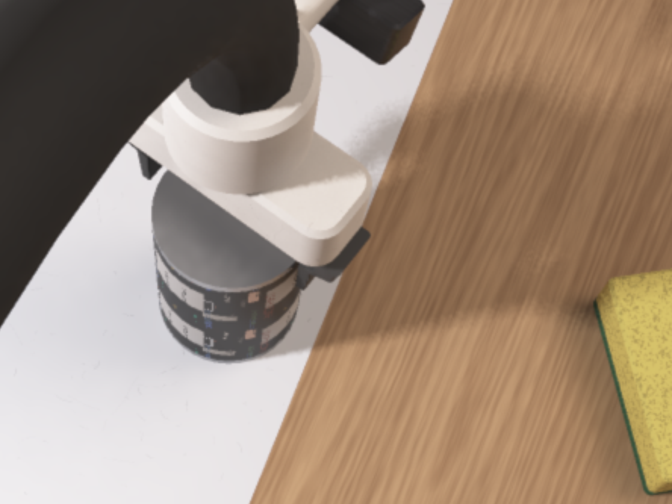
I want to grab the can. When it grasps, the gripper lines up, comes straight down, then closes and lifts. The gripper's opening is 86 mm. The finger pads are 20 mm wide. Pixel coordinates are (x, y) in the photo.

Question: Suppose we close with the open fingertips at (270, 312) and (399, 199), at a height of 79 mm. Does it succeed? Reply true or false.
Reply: false
